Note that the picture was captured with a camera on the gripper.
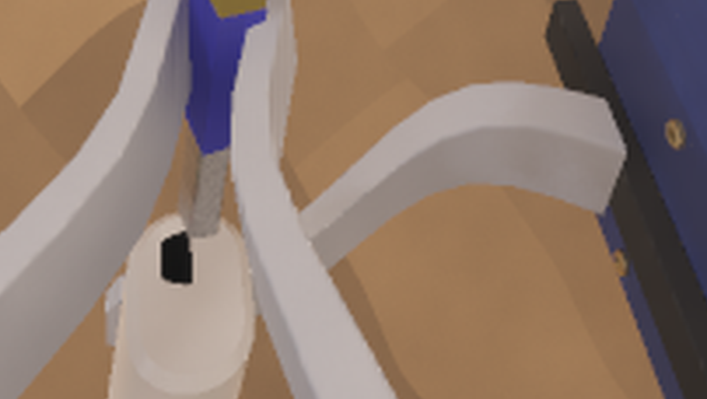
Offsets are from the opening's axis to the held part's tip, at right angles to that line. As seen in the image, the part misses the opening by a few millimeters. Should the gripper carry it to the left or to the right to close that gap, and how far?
To the left, 1.6 mm

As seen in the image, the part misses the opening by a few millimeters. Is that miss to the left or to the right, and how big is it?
To the right, 1.6 mm

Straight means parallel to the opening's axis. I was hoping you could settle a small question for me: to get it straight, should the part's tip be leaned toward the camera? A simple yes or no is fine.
No

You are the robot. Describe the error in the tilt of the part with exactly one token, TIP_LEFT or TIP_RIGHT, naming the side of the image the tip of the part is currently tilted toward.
TIP_RIGHT

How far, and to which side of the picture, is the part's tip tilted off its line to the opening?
2° to the right

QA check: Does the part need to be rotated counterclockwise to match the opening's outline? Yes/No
No
